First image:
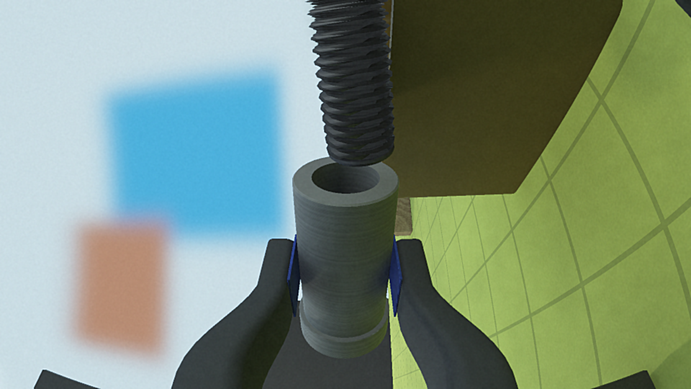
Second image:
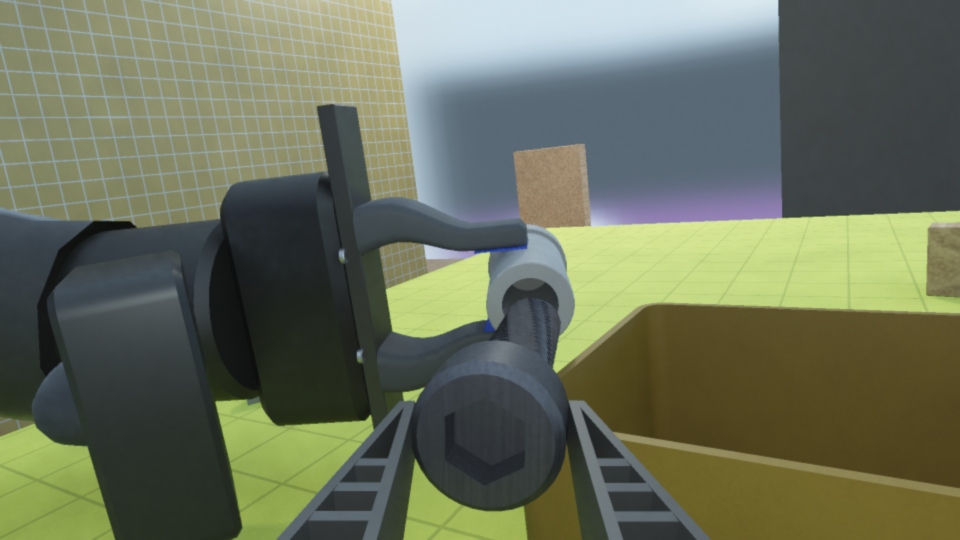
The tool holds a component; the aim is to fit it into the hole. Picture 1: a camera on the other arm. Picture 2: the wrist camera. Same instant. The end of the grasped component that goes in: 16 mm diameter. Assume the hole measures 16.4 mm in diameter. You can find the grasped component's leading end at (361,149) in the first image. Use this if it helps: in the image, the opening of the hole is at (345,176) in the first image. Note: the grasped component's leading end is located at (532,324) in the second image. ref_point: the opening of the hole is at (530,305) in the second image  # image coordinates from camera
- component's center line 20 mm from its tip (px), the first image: (353,66)
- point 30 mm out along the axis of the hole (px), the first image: (347,48)
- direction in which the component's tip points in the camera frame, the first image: [0.10, 0.80, 0.60]
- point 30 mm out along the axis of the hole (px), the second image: (533,342)
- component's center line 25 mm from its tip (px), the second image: (522,348)
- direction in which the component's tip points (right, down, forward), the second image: [0.18, -0.15, 0.97]
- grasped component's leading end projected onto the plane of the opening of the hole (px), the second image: (531,316)
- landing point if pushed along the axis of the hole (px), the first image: (360,176)

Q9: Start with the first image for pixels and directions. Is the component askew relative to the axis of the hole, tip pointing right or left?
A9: right

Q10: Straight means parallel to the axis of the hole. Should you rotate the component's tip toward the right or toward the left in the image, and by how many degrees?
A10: Toward the left, 6°

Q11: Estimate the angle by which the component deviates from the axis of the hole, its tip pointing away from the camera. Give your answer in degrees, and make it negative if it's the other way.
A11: 7

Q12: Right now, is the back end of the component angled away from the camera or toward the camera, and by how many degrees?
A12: Toward the camera, 7 degrees

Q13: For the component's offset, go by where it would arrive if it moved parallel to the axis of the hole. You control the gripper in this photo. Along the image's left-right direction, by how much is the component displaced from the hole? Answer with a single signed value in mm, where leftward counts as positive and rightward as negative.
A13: -3 mm

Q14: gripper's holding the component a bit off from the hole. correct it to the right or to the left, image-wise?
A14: to the left
